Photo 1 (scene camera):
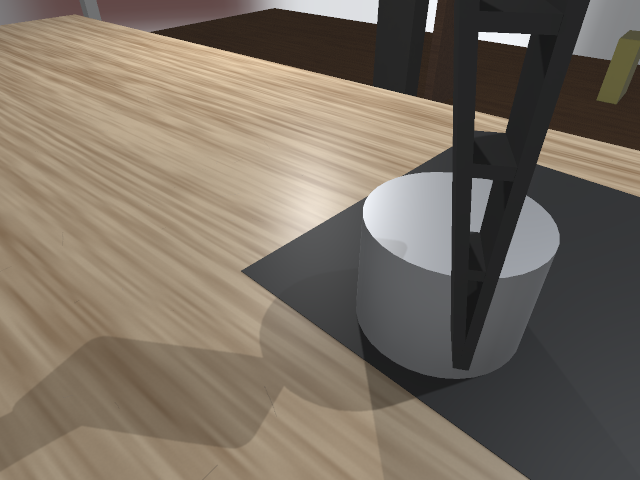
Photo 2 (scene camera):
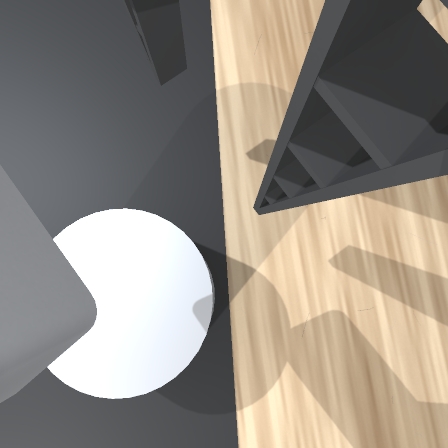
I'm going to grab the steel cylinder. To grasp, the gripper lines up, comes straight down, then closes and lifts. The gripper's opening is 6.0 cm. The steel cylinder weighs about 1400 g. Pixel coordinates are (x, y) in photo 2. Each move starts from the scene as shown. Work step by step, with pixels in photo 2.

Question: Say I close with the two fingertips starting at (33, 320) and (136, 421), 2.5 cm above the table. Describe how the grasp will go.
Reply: Way in: clear.
The fingers overlap it by 2.4 cm from their tips.
They meet a corner or a slope.
That's too steep for friction to hold.
Answer: It slips out as the fingers close.

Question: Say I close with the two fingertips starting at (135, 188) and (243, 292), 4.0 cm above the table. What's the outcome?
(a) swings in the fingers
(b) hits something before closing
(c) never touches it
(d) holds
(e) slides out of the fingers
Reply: Way in: clear.
The fingers overlap it by 0.8 cm from their tips.
They meet a corner or a slope.
That's too steep for friction to hold.
Answer: e
